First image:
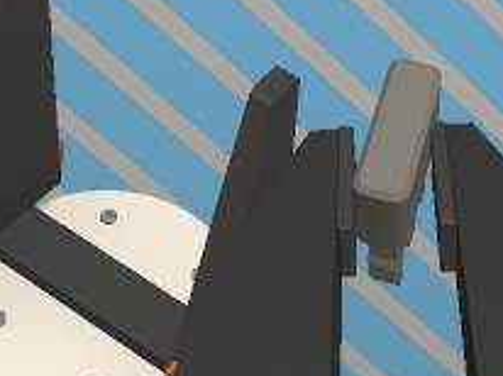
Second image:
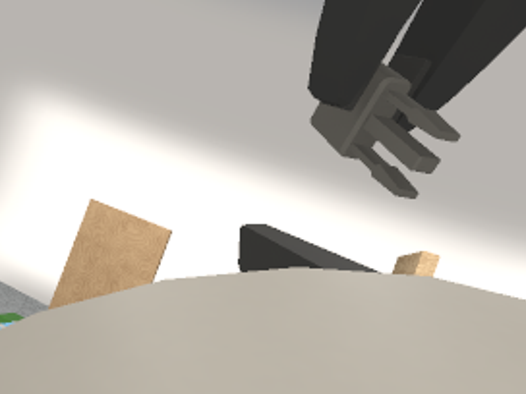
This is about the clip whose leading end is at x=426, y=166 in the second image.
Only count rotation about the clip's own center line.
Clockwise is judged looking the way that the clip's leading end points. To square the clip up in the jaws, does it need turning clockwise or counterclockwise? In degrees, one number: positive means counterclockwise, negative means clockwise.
17

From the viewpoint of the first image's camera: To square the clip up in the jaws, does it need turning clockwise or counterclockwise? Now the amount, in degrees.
Counterclockwise, 17°

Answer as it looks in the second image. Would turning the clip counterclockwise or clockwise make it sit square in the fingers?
Clockwise

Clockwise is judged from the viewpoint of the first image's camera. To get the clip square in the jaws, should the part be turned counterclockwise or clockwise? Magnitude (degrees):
Counterclockwise, 17°
